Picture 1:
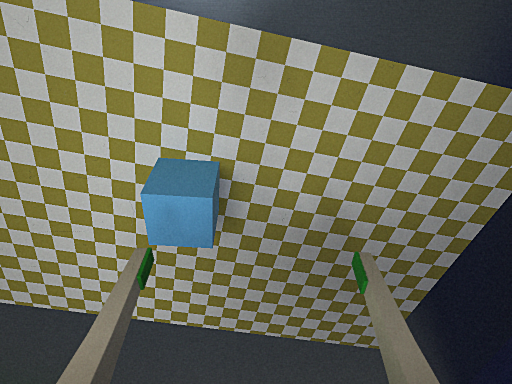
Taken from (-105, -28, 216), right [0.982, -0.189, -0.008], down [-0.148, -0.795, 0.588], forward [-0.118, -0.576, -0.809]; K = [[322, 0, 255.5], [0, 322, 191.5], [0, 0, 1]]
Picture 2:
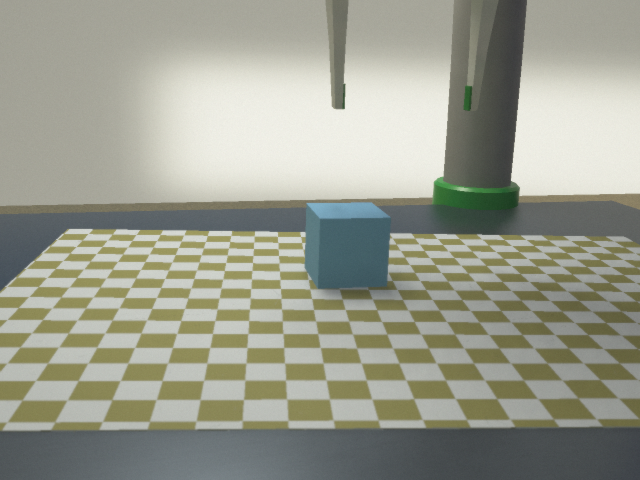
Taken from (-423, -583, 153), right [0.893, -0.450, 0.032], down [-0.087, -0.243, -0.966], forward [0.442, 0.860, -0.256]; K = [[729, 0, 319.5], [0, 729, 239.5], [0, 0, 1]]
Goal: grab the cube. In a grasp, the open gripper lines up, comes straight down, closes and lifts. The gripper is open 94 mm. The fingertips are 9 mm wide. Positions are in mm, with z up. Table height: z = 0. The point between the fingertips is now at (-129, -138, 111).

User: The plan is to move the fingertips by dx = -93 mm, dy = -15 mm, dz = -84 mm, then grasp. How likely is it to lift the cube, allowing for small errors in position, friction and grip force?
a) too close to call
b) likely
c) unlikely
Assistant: c
